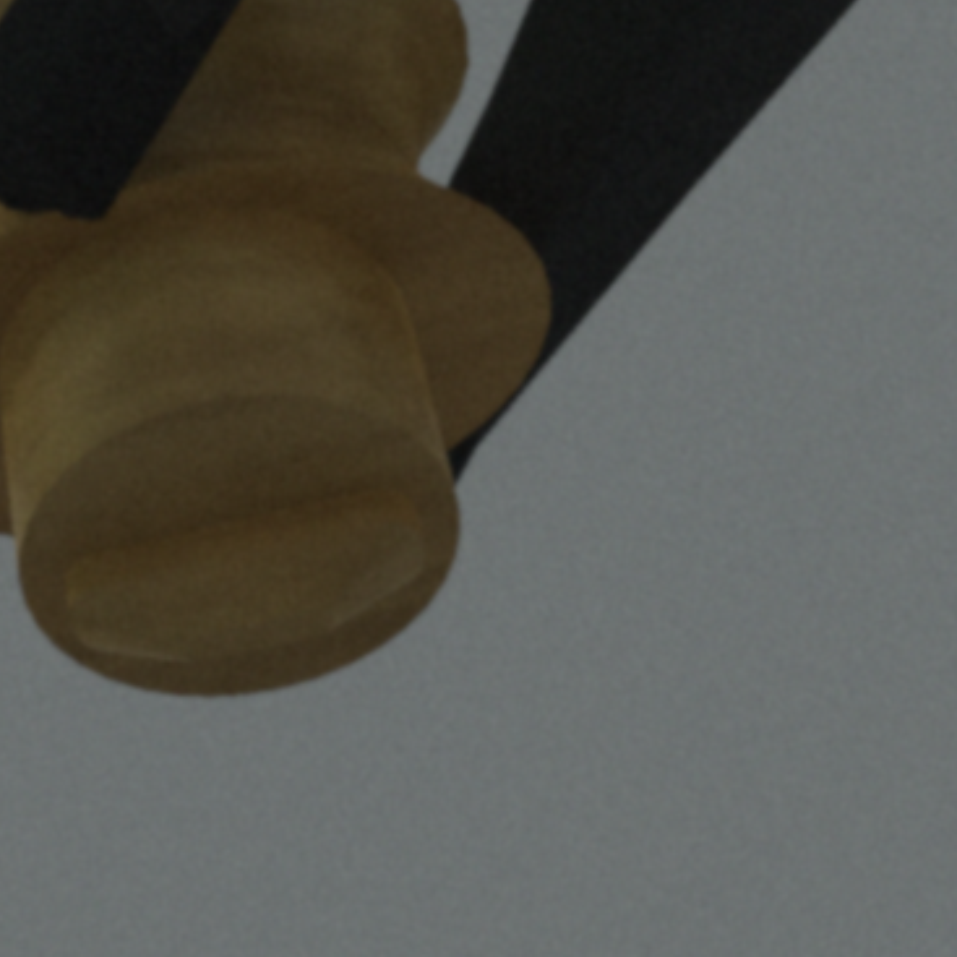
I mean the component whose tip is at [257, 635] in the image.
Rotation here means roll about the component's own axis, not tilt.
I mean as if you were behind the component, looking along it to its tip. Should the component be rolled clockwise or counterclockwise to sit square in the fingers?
Clockwise
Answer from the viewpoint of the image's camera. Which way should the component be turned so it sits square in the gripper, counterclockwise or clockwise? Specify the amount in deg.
20° counterclockwise
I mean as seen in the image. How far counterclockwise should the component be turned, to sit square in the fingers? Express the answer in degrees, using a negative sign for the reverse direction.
20
